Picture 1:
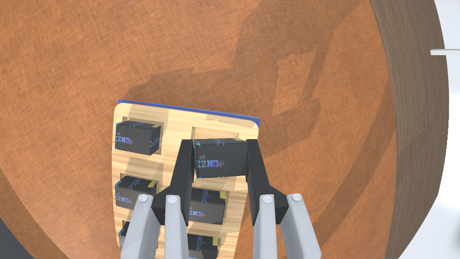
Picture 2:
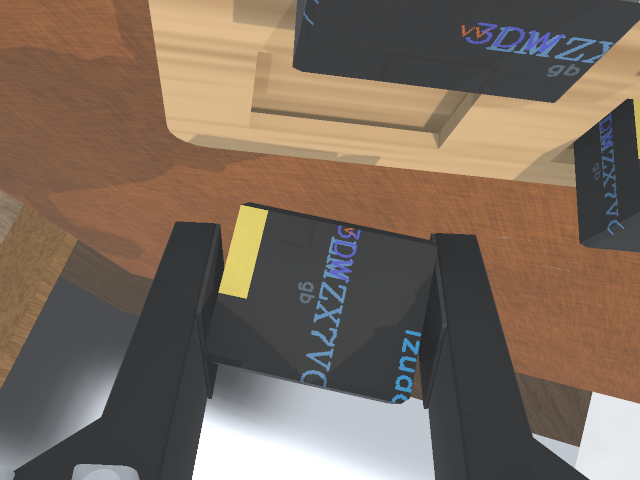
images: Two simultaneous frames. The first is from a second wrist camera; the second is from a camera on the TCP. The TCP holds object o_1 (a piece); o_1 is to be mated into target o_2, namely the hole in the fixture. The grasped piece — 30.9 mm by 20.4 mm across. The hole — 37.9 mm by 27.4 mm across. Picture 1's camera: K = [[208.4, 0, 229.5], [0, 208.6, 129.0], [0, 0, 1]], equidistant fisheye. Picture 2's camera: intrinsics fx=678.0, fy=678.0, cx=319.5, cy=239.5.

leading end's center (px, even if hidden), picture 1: (216, 152)
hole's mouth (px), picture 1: (213, 146)
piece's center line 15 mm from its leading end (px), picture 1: (220, 157)
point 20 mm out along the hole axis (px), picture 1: (212, 152)
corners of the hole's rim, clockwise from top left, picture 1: (192, 126), (238, 133), (233, 165), (188, 159)
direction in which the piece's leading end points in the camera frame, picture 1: [-0.22, -0.08, 0.97]
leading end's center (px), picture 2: (338, 235)
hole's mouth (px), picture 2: (359, 106)
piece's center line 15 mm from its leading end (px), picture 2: (319, 322)
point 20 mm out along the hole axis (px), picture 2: (355, 213)
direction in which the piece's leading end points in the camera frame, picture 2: [0.21, -0.95, 0.23]
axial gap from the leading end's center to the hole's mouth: 23.8 mm
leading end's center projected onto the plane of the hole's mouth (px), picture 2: (344, 107)
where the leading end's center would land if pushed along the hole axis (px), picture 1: (216, 145)
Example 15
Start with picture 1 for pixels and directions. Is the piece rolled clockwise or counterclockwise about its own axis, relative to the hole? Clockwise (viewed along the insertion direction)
counterclockwise
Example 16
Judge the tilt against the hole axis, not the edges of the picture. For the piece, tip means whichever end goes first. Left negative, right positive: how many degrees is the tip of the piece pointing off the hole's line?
-9°
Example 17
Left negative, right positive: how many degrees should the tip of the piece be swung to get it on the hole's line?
9°
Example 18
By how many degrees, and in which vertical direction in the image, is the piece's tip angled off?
3° down
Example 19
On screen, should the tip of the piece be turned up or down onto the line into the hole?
up
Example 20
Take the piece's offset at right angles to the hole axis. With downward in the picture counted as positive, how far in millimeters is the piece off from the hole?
-0.6 mm
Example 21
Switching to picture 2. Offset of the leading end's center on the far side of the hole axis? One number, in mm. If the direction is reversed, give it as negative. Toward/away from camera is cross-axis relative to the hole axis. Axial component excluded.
0.6
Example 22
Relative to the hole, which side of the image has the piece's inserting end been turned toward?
Right
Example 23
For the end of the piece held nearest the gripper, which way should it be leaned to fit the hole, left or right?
right
